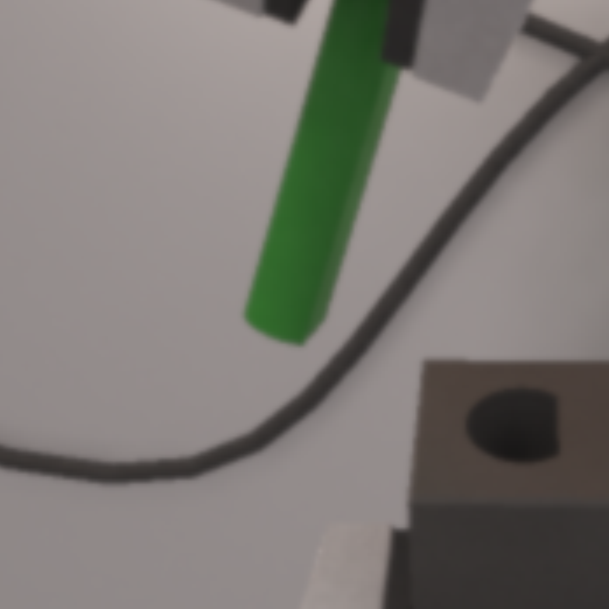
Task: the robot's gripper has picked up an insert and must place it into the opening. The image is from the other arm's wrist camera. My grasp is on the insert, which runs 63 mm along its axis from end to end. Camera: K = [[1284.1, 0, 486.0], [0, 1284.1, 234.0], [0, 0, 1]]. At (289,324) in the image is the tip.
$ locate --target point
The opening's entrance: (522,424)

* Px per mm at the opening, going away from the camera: 8.7
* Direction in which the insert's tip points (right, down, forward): [-0.31, 0.90, 0.30]
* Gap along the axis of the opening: 2.5 mm
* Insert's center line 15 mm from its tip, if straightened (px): (272,165)
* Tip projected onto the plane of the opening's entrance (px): (292,347)
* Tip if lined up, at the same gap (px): (523,399)
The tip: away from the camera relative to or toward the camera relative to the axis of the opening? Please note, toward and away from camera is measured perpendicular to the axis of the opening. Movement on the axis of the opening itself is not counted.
Away
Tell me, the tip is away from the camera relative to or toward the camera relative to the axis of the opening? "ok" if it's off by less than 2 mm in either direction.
Away
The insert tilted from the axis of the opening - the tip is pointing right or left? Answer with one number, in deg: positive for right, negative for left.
-19
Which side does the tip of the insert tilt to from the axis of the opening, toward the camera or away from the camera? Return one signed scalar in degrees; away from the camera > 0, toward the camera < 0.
-13
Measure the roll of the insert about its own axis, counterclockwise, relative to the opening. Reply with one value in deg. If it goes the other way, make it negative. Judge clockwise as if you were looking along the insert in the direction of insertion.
-11
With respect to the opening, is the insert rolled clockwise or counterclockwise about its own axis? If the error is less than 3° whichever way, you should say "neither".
Clockwise
